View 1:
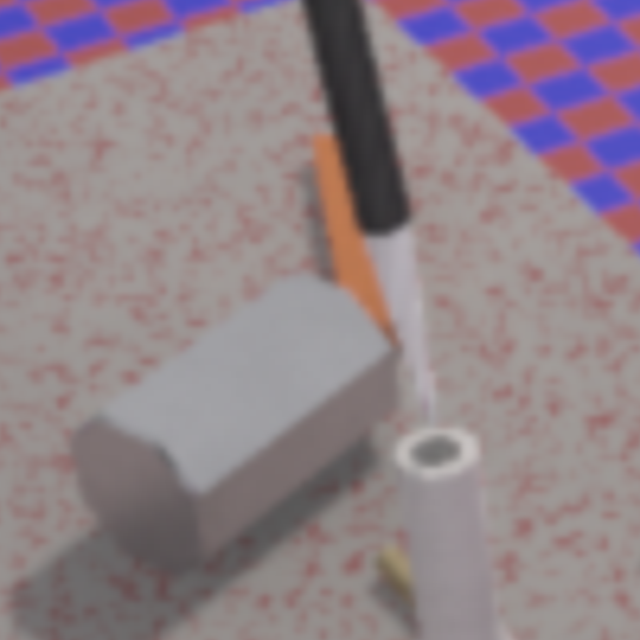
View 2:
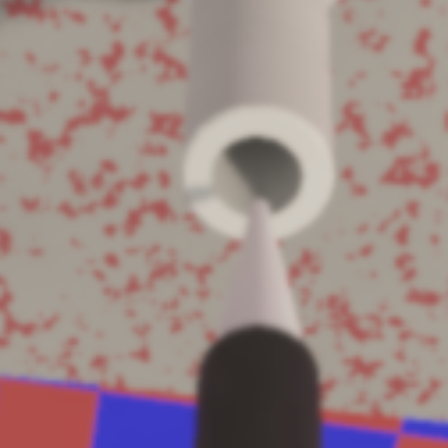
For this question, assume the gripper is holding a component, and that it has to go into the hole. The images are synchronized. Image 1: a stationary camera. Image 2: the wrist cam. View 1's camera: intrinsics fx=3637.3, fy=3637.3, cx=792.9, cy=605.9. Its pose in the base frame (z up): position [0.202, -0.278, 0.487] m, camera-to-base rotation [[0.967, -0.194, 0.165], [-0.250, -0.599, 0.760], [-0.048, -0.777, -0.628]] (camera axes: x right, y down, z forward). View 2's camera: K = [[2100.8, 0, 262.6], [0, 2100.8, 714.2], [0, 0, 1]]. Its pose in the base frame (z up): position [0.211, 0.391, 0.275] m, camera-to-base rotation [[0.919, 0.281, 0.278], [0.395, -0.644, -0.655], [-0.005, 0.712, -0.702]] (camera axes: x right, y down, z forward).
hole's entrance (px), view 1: (436, 451)
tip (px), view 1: (433, 423)
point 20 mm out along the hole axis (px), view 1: (424, 365)
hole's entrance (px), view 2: (256, 177)
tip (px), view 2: (259, 207)
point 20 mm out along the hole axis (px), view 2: (255, 285)
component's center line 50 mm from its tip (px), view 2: (258, 422)
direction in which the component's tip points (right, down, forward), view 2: [0.00, -0.56, 0.83]
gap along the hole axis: 6 mm
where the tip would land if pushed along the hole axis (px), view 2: (259, 175)
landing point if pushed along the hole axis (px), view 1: (436, 450)

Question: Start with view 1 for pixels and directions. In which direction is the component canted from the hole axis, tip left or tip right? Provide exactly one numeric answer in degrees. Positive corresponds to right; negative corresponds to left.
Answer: 5

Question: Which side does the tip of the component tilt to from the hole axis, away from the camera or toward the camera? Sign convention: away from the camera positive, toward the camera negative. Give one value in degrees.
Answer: -10

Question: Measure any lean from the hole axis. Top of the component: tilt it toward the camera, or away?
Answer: Toward

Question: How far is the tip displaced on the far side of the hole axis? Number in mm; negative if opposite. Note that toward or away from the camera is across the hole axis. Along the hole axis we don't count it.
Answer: 0
